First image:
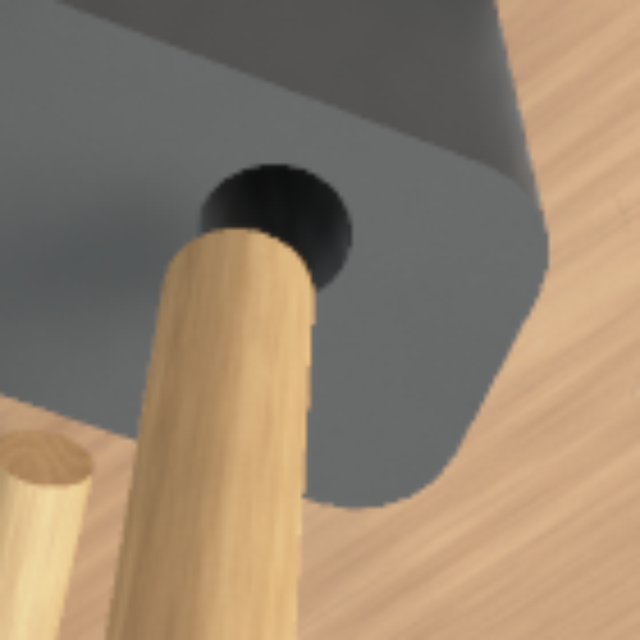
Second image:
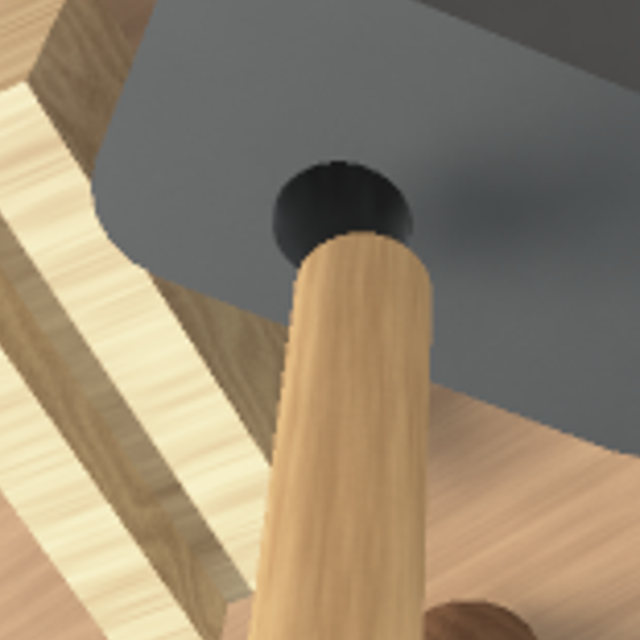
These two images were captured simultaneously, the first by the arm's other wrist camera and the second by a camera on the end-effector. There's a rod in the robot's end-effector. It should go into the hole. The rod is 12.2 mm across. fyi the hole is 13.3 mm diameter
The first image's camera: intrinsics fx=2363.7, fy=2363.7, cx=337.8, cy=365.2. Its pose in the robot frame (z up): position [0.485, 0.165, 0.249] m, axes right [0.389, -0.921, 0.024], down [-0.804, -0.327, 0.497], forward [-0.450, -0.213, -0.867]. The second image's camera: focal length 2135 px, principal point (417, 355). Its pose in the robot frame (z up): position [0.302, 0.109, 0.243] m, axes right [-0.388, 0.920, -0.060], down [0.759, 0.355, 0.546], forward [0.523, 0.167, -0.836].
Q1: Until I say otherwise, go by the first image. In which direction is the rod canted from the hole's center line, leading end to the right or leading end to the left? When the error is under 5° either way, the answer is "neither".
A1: neither
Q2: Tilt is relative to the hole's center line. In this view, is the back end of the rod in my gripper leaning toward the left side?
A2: Yes
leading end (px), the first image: (237, 295)
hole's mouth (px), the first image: (274, 235)
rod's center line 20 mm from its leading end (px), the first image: (223, 430)
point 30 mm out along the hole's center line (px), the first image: (274, 416)
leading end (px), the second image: (363, 293)
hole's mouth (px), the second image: (342, 224)
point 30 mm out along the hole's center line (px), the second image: (309, 404)
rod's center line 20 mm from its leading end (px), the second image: (353, 415)
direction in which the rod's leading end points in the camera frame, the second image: [0.02, -0.52, 0.85]
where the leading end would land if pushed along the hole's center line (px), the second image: (373, 229)
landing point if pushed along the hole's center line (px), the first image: (239, 231)
